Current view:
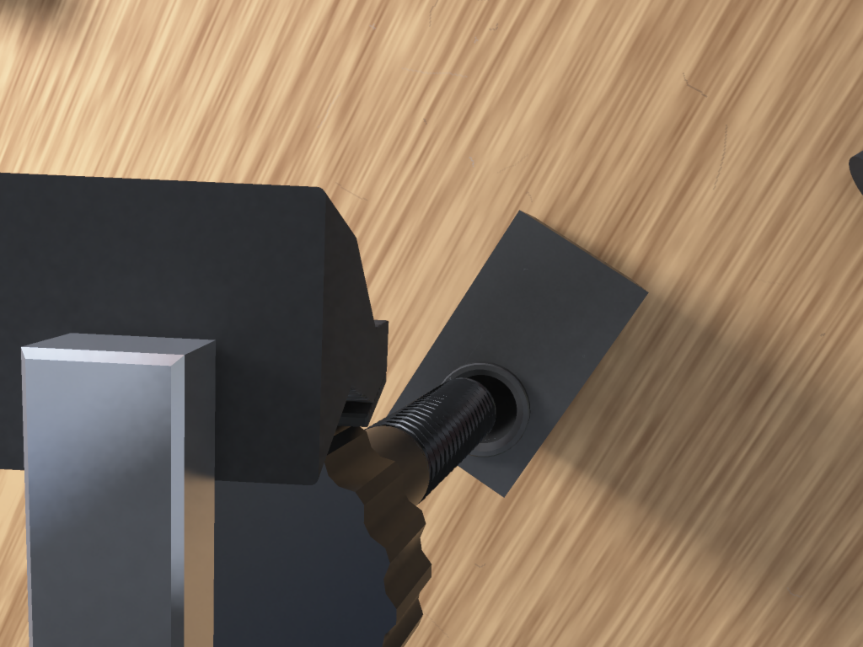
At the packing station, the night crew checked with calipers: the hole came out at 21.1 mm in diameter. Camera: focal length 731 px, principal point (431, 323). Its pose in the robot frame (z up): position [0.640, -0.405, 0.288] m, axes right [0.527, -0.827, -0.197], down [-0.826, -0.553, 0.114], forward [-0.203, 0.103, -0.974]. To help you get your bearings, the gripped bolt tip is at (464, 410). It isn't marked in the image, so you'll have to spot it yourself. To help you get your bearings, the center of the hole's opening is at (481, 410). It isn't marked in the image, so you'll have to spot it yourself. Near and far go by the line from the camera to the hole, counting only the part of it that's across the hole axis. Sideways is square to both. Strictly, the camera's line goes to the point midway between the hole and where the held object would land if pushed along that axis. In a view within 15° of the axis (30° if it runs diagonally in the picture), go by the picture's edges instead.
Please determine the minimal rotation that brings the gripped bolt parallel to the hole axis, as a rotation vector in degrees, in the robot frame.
[6, 4, 0]

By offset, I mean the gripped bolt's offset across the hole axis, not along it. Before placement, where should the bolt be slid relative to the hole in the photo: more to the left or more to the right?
It should be slid more to the right.

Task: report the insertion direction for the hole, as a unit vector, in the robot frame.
[0.00, 0.00, -1.00]

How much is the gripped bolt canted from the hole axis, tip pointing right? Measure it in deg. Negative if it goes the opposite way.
+7

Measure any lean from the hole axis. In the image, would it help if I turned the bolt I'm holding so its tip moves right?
No

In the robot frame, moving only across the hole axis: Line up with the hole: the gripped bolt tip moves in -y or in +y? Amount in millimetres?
-y, 4 mm

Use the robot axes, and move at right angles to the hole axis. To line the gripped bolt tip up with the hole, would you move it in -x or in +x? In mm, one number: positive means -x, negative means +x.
0
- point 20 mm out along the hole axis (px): (471, 427)
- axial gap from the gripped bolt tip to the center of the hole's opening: 9 mm
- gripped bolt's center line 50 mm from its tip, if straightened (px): (429, 461)
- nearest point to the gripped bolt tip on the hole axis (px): (477, 417)
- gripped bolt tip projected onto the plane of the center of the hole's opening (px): (468, 403)
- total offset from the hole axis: 4 mm
